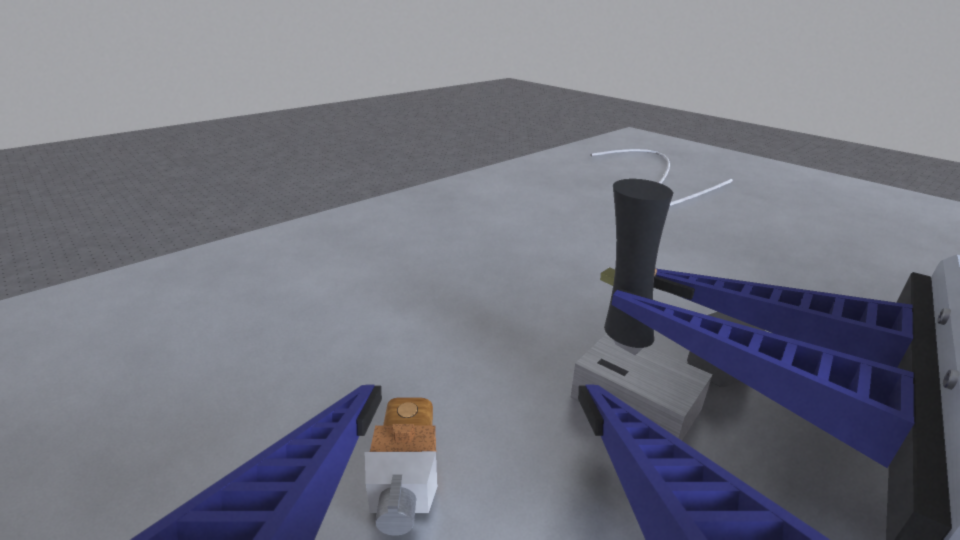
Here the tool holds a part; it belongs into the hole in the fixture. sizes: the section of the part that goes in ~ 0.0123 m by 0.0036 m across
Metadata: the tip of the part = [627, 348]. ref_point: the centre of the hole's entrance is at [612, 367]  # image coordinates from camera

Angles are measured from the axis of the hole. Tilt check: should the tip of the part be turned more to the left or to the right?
left
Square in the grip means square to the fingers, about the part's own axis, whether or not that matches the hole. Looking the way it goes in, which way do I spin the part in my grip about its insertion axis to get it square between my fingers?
Counterclockwise
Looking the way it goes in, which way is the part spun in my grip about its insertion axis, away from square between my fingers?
Clockwise
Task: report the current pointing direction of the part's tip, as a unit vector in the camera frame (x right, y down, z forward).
[0.08, 0.84, 0.53]
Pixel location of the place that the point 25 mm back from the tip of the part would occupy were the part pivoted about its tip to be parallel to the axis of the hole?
[637, 295]
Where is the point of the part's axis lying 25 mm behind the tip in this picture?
[632, 296]
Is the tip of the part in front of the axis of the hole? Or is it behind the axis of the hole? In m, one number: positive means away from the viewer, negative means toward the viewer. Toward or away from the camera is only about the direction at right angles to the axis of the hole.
-0.0014
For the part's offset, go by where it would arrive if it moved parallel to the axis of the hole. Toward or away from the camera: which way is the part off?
Toward the camera
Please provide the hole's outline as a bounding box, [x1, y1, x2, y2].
[596, 358, 629, 376]
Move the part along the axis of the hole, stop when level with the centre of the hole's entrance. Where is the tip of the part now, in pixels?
[622, 371]
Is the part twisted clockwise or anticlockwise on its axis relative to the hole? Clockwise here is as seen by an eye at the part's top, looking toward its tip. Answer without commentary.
Clockwise
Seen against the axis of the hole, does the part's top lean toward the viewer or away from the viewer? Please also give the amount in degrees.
4 deg toward
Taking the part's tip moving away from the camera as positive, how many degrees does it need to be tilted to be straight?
-4°
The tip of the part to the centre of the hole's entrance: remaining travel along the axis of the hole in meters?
0.0120 m
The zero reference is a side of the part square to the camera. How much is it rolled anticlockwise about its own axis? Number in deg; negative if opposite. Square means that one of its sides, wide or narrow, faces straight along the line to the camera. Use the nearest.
-33
